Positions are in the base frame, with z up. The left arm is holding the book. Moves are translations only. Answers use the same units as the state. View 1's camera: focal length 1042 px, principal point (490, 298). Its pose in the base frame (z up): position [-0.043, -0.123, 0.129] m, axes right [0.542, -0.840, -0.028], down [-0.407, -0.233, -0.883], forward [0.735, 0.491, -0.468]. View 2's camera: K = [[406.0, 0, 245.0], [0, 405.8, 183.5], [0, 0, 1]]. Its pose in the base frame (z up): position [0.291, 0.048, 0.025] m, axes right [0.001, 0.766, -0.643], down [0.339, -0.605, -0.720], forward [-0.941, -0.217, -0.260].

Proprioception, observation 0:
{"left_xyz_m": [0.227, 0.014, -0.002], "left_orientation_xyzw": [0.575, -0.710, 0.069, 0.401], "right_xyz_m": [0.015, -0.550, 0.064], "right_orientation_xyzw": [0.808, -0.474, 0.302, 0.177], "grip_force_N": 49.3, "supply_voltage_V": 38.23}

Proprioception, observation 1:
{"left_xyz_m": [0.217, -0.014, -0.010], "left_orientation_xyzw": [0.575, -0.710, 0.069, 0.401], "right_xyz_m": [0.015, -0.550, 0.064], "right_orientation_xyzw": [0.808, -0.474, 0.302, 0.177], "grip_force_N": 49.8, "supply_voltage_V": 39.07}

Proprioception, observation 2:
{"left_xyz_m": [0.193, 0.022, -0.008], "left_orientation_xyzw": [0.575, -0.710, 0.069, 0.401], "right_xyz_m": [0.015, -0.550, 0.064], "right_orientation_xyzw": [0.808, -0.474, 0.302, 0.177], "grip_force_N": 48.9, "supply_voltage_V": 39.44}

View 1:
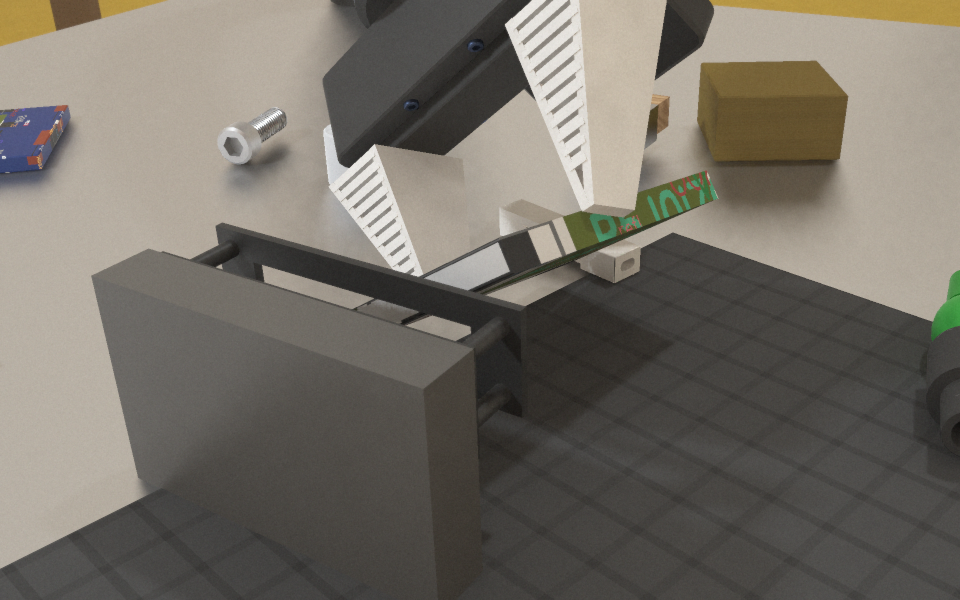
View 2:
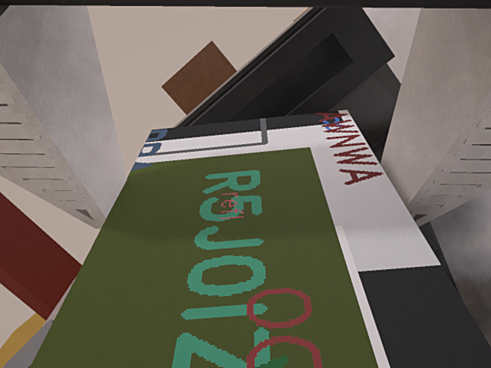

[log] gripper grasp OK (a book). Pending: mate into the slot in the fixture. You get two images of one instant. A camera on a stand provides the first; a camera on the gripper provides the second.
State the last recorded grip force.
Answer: 48.9 N
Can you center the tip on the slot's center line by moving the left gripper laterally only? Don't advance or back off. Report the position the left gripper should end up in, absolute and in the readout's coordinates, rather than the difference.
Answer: [0.193, 0.030, -0.008]
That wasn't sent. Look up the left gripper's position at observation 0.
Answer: [0.227, 0.014, -0.002]
